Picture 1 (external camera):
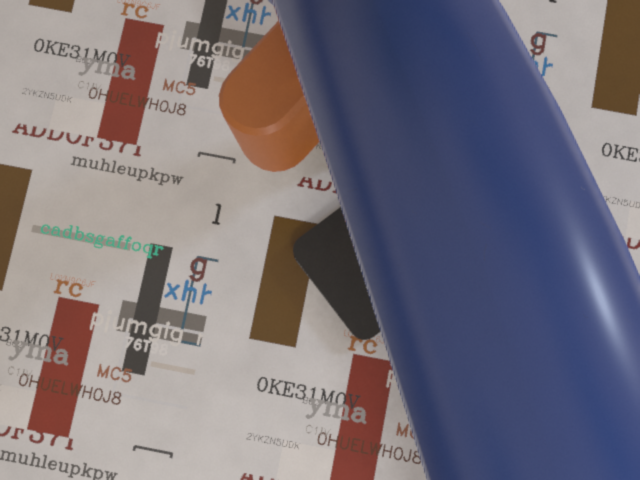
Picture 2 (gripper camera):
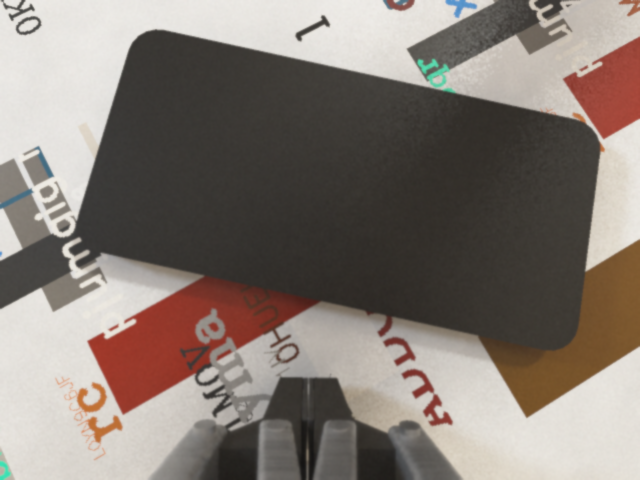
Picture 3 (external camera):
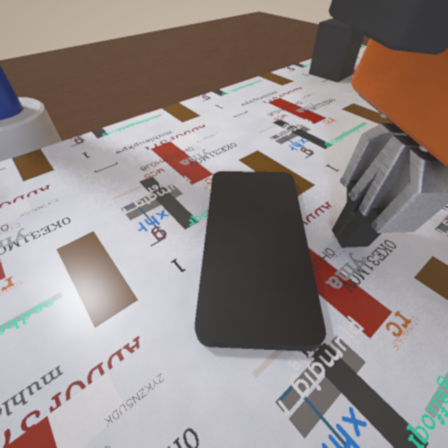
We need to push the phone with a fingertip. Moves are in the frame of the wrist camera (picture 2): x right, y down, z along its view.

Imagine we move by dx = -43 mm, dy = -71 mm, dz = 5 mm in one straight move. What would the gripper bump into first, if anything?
The phone

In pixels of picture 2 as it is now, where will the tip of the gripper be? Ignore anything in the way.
(172, 185)

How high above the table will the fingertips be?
8 mm

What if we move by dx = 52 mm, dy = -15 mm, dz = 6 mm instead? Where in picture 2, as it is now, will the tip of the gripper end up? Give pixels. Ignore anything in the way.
(473, 359)
